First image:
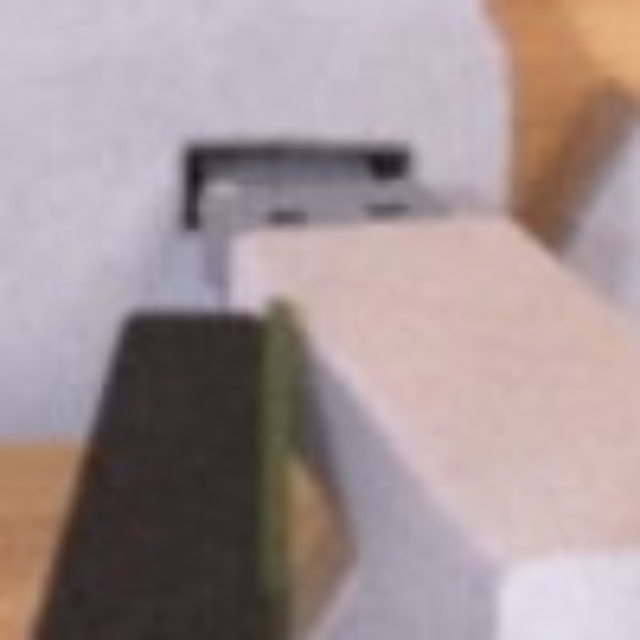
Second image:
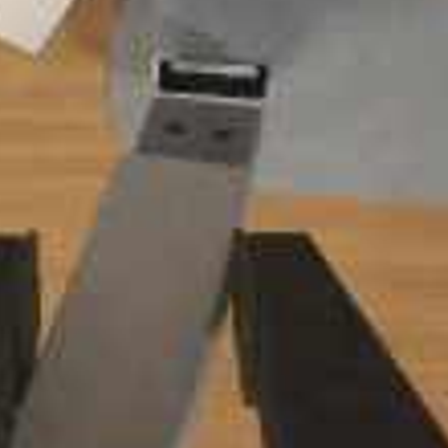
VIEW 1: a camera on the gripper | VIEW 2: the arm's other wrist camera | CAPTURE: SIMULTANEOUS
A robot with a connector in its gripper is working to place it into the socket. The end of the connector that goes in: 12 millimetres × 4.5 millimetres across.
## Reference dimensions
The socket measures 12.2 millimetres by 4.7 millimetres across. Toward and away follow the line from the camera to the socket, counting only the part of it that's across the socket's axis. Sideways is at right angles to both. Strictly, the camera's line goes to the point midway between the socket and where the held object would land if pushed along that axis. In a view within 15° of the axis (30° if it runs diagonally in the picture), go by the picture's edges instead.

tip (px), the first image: [310, 225]
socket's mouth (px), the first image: [296, 190]
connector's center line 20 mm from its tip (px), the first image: [417, 343]
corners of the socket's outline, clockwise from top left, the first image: [186, 147], [408, 149], [404, 232], [184, 231]
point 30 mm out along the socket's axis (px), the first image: [369, 364]
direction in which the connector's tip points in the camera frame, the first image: [-0.23, -0.32, 0.92]
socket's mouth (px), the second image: [212, 79]
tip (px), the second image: [209, 116]
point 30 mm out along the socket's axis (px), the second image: [194, 261]
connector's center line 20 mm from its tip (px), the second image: [169, 236]
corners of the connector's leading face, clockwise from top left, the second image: [154, 92], [264, 107], [263, 140], [155, 126]
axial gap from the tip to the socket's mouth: 7.0 mm
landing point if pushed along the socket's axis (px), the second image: [212, 78]
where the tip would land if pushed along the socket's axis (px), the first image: [296, 191]

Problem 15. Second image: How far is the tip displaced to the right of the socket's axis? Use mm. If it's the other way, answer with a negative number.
0.0
